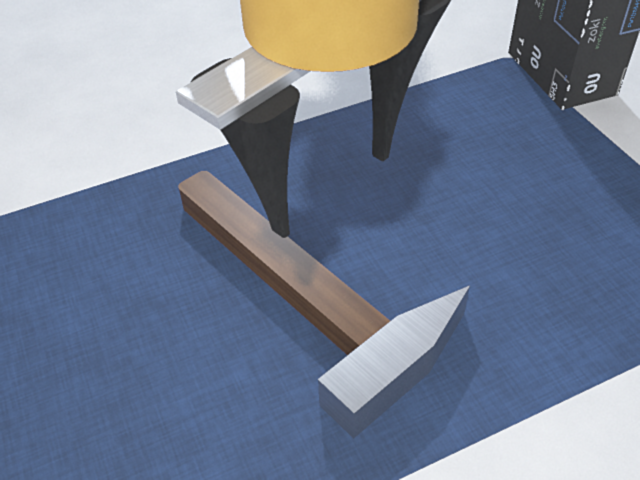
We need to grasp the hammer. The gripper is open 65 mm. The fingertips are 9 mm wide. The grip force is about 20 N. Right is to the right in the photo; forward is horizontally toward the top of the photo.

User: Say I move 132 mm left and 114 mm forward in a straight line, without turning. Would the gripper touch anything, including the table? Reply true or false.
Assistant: false
